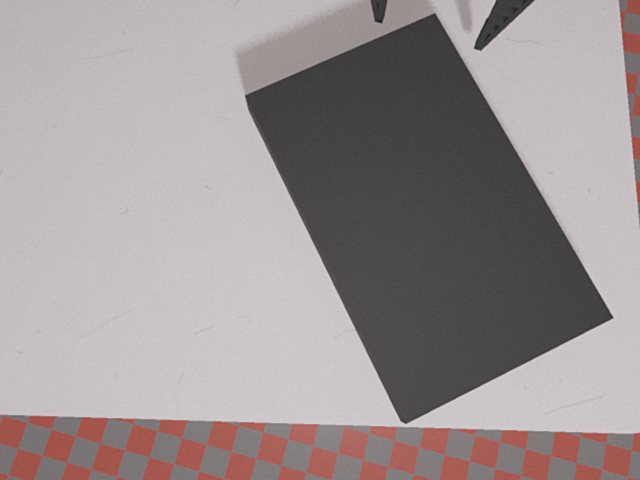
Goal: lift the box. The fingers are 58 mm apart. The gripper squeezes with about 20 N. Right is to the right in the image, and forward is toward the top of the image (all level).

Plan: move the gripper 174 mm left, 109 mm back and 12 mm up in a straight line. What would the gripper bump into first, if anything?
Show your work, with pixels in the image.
Path of the gripper's tip: [428, 32] to [126, 196]
Height above the table: 10 mm to 22 mm
After 16 mm, a finger hits the box at [456, 51].
Answer: The box
